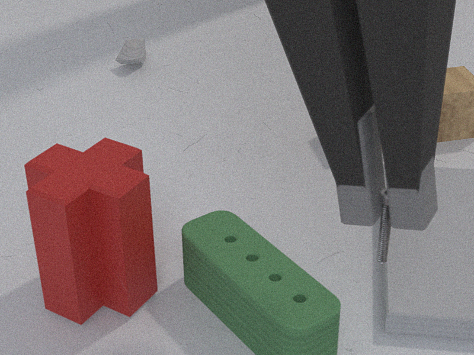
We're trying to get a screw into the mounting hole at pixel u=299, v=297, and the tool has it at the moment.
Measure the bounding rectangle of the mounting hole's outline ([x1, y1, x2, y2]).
[293, 292, 306, 301]
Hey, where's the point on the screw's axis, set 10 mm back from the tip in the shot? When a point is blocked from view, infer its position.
(385, 230)
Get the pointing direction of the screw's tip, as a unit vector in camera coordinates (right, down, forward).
[0.01, 0.84, 0.54]
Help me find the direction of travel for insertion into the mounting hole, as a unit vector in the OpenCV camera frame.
[0.01, 0.84, 0.54]
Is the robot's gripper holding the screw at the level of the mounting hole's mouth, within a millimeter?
No
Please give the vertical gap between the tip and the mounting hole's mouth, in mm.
19
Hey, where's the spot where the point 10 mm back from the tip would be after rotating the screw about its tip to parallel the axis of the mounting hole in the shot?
(385, 230)
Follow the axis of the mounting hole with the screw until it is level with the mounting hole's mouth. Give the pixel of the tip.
(376, 315)
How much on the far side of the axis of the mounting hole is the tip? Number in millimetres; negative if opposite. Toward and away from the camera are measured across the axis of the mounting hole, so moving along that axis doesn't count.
-5
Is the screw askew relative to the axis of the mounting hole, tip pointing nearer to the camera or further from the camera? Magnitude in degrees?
0.0°
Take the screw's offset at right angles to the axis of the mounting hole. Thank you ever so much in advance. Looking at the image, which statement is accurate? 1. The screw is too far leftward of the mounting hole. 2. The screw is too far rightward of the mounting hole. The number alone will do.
2
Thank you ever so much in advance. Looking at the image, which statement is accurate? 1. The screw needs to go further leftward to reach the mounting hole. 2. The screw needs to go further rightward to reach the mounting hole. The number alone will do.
1
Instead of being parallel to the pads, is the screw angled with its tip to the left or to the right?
Left
